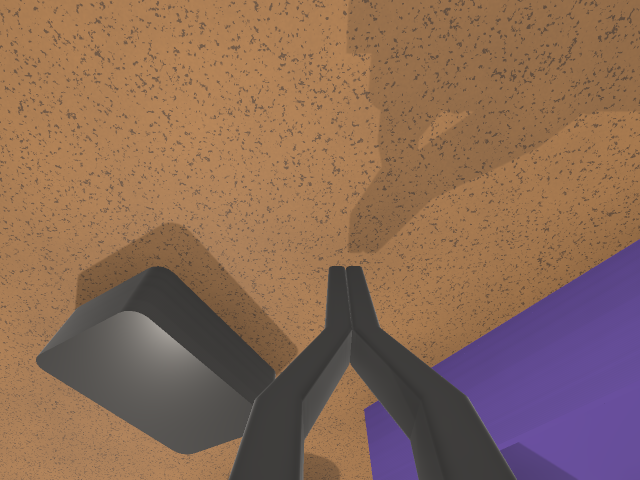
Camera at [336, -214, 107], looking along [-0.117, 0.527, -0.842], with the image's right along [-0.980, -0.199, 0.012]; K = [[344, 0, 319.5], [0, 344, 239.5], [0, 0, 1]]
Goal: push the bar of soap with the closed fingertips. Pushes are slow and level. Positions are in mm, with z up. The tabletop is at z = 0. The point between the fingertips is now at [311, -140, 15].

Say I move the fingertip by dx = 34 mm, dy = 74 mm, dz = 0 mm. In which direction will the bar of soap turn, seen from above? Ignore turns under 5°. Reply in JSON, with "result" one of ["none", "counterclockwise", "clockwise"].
{"result": "clockwise"}
